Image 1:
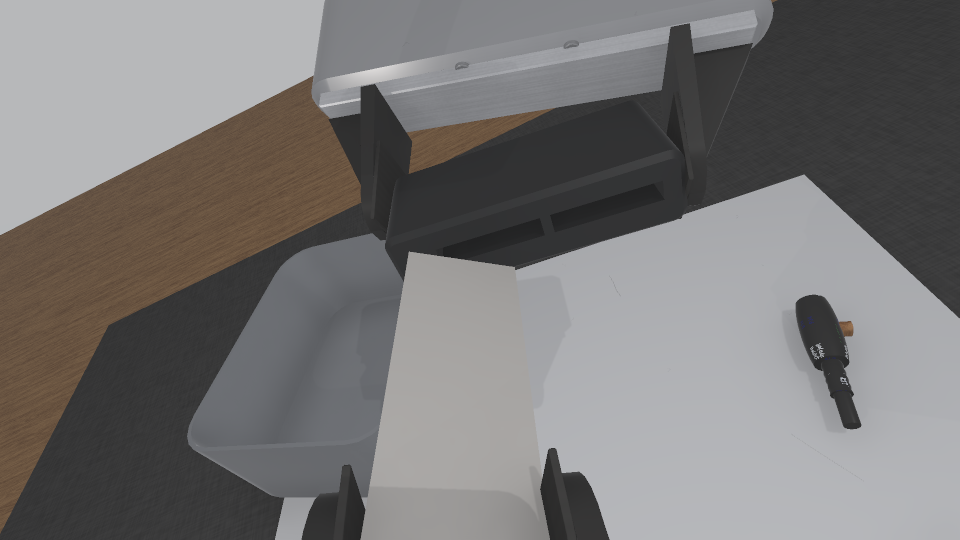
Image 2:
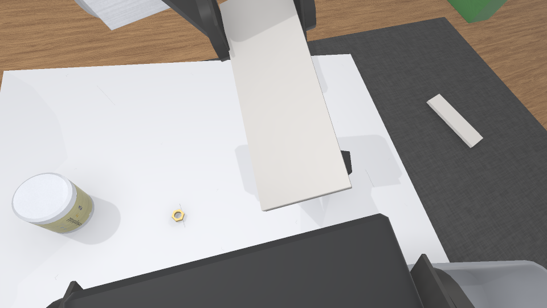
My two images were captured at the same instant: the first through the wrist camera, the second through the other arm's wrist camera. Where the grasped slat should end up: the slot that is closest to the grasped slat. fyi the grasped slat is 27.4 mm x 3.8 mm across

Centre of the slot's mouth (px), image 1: (489, 242)
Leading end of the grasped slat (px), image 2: (306, 200)
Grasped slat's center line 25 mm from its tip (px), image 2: (286, 124)
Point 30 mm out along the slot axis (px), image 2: (263, 144)
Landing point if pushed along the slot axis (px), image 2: (315, 230)
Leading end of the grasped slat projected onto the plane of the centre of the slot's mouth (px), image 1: (460, 244)
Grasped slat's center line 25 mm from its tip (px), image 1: (460, 333)
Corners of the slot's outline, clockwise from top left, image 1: (435, 249), (539, 218), (544, 235), (443, 265)
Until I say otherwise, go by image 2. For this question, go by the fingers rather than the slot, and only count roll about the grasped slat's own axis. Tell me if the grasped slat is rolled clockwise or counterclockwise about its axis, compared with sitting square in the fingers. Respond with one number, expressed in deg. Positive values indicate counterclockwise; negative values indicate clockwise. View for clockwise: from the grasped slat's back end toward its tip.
-11
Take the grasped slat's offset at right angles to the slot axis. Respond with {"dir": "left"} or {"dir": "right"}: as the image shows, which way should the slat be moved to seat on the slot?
{"dir": "left"}
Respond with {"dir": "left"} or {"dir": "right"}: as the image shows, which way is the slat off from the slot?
{"dir": "right"}
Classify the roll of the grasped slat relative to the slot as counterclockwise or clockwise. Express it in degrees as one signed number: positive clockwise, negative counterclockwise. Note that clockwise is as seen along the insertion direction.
29
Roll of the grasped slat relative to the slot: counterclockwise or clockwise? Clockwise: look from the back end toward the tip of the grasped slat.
Clockwise
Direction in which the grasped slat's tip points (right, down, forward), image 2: [0.22, 0.93, -0.30]
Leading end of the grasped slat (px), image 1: (461, 264)
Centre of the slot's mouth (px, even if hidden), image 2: (288, 238)
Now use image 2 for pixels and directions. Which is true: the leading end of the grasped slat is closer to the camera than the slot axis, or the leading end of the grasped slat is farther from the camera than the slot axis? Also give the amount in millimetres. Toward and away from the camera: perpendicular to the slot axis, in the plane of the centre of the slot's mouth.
0 mm
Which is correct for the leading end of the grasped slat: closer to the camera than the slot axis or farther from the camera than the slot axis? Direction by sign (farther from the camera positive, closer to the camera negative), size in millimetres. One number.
0
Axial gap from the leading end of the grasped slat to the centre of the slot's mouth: 9 mm
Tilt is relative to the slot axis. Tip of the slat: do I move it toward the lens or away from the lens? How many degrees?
Toward the lens, 2°
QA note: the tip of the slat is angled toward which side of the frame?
Left
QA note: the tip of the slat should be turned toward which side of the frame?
Right
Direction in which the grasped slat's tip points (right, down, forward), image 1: [-0.02, -0.60, 0.80]
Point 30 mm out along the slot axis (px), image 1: (499, 320)
